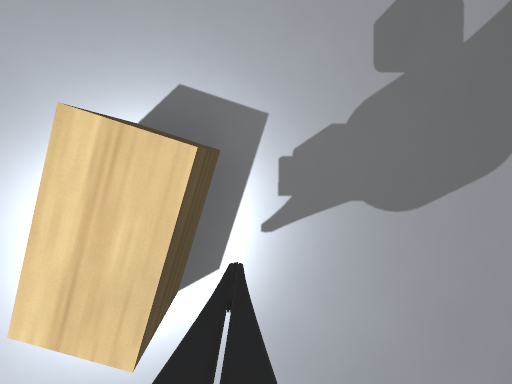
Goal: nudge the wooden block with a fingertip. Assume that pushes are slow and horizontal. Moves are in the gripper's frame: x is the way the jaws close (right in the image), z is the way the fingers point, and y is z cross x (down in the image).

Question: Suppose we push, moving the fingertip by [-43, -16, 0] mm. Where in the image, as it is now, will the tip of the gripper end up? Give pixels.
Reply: [155, 237]

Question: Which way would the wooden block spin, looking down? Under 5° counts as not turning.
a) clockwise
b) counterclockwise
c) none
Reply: c

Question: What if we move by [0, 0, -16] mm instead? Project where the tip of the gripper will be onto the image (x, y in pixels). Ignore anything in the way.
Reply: [233, 280]

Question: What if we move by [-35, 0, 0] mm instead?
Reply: [172, 266]

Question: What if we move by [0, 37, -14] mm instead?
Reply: [234, 347]

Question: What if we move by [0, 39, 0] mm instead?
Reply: [236, 332]

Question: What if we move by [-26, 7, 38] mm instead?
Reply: [202, 254]

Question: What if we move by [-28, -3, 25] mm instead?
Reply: [194, 245]

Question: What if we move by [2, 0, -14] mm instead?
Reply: [238, 278]

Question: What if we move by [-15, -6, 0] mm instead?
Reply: [208, 256]
